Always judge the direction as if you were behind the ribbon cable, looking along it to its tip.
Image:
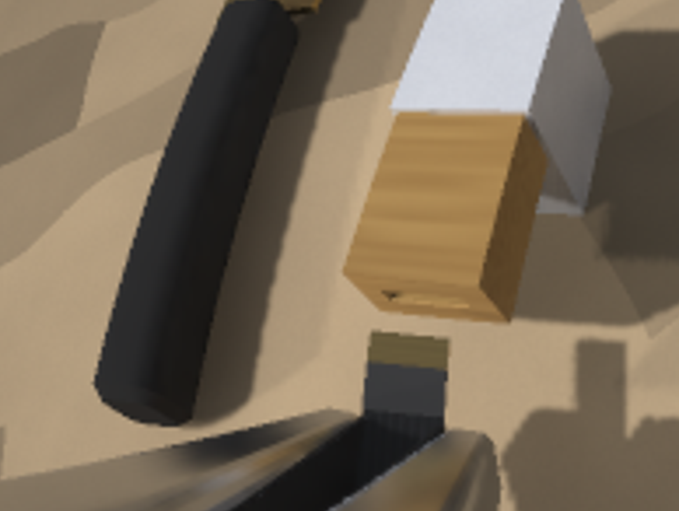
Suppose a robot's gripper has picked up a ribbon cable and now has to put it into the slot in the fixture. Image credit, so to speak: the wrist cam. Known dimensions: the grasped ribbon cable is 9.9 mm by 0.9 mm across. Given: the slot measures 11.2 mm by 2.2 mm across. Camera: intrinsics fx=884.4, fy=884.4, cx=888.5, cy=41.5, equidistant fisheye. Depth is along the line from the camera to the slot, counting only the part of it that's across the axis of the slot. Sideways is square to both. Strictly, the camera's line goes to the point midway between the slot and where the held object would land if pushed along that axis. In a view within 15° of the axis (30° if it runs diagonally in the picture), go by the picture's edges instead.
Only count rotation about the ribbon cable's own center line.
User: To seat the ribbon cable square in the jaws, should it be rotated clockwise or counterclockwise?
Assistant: counterclockwise
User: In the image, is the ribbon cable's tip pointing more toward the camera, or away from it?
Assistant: away
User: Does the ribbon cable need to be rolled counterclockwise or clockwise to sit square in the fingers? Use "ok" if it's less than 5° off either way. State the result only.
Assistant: counterclockwise
